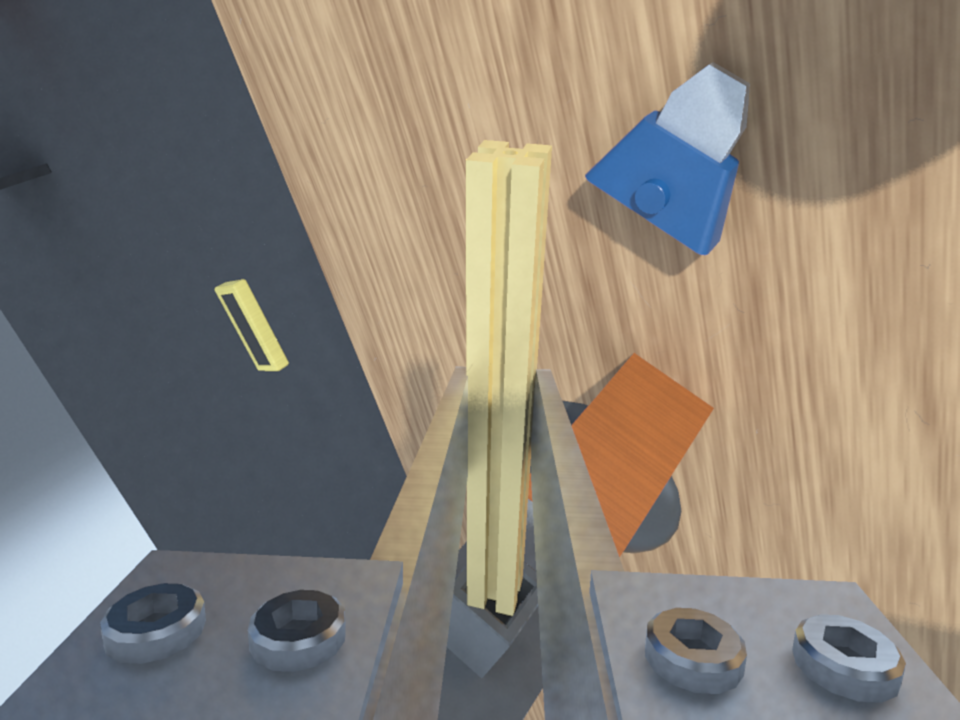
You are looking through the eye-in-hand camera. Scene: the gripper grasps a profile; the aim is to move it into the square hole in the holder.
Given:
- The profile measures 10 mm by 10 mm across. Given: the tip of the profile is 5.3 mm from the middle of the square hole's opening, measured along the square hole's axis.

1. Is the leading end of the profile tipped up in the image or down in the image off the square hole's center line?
down
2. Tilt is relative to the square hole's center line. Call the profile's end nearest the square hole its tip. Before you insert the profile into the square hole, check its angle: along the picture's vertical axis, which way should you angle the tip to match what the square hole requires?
Up
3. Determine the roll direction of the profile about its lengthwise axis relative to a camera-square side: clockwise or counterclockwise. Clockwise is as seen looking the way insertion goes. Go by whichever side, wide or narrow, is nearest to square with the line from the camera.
clockwise
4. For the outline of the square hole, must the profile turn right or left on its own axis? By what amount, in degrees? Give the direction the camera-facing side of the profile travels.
left, 20°
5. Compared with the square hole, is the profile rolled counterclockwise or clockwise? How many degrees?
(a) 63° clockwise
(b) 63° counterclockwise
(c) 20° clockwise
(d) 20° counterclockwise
d
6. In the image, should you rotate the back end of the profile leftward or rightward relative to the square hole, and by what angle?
Rightward, 13°
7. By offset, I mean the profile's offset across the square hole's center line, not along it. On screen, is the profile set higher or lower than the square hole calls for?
lower
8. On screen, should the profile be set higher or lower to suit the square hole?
higher
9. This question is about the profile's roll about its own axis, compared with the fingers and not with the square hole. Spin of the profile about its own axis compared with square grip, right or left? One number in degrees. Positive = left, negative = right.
12
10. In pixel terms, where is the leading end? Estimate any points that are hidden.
(495, 591)
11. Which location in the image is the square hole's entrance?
(500, 586)
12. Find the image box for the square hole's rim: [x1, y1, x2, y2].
[464, 551, 535, 624]
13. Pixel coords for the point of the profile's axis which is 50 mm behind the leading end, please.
(501, 410)
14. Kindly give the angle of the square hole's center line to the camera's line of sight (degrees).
27°
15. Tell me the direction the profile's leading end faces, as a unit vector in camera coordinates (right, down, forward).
[-0.01, 0.83, 0.55]
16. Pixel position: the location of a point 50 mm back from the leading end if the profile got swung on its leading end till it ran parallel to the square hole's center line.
(577, 473)
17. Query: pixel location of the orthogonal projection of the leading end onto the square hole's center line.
(506, 577)
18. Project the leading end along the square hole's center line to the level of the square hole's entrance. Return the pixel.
(489, 600)
